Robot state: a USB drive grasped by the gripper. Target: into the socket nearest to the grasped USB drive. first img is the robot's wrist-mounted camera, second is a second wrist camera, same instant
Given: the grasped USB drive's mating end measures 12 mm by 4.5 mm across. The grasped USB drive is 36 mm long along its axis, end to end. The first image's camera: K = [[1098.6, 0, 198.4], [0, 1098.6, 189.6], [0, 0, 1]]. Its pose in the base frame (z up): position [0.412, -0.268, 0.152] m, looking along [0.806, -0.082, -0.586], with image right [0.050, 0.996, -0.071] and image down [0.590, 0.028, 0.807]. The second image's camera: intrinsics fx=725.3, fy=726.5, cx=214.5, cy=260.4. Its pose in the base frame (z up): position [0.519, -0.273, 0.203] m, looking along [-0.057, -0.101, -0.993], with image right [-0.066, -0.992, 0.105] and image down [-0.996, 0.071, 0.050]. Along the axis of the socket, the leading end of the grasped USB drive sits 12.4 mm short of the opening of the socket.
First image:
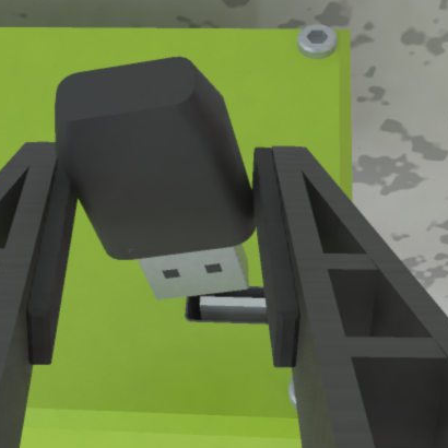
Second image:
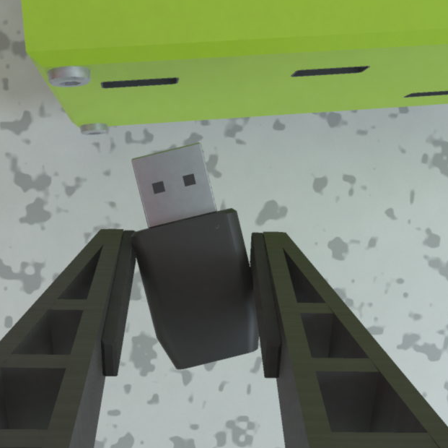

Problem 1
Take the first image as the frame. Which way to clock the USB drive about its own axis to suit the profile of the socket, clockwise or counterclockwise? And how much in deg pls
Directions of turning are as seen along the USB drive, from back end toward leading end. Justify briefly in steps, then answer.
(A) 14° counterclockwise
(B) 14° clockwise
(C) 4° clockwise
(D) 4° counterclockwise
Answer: Across its leading end, its midline runs from (156, 286) to (249, 274)
Matched to the socket, that would run from (157, 283) to (248, 277)
So it's rolled about 4° counterclockwise
Final answer: C
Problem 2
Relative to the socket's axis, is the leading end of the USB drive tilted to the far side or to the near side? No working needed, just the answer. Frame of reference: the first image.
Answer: near side
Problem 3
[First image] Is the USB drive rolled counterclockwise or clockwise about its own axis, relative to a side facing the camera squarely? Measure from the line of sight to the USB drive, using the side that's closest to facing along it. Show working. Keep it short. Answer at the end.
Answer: Across its leading end, its midline runs from (156, 286) to (249, 274)
Square to the camera, that would run from (158, 298) to (246, 262)
So it's rolled about 18° clockwise
Final answer: clockwise
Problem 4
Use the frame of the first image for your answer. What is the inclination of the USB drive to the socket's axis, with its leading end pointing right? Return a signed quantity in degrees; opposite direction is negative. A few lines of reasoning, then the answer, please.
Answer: Leading end at (202, 280)
30 mm back along its center line: (140, 128)
If it were straight, that would be at (185, 131)
The difference has a component of 44.6 px left
At about 9.48 px/mm, that's 44.6 / 9.48 = 4.7 mm
Its back end leans asin(4.7 / 30) = 9° that way, so its leading end points right
Final answer: 9
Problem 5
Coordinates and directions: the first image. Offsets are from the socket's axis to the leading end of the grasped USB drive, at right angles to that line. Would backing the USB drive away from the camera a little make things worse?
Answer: No
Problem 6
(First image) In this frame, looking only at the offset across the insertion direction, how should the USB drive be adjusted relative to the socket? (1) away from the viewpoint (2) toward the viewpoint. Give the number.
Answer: 1
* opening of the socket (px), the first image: (234, 304)
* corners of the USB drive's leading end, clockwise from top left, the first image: (157, 271), (248, 260), (249, 289), (156, 301)
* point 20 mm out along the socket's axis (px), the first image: (228, 222)
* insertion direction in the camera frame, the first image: [0.06, 0.59, 0.80]
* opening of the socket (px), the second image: (139, 82)
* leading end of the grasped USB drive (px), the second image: (166, 151)
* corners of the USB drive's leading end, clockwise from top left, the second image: (130, 158), (200, 141), (200, 143), (132, 160)
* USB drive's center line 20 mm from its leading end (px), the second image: (194, 265)
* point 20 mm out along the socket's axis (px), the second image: (149, 198)
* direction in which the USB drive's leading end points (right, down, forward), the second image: [-0.24, -0.97, -0.09]
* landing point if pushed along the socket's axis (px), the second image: (160, 77)
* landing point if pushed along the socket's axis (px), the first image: (208, 328)
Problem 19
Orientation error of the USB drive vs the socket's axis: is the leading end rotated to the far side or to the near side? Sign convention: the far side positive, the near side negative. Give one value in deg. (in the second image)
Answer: -1
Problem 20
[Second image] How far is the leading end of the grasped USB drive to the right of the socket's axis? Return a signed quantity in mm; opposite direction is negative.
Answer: 3.5
